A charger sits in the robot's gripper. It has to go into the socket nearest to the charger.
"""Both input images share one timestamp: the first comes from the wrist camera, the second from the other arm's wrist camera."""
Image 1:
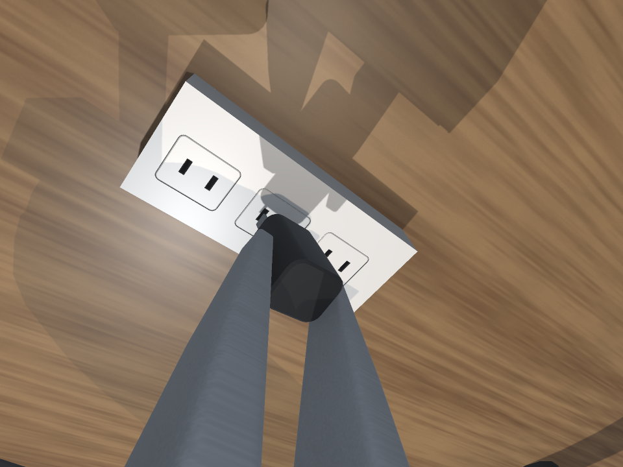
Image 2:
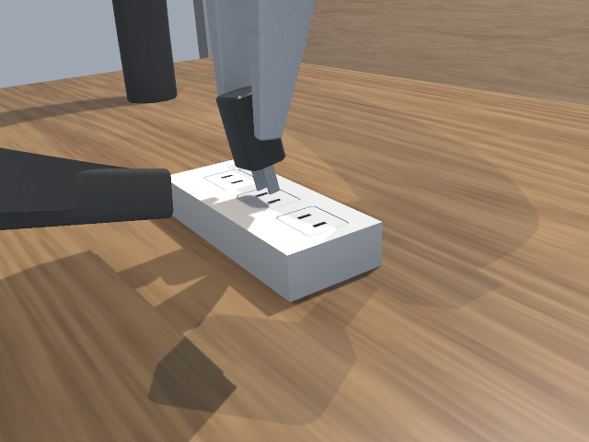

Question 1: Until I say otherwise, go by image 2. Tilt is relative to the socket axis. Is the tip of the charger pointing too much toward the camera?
Yes

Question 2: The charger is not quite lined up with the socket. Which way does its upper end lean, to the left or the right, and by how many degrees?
To the left, 11°

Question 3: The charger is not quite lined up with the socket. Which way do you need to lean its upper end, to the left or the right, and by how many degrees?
To the right, 11°

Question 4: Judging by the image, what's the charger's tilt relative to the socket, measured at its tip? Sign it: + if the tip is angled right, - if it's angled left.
11°
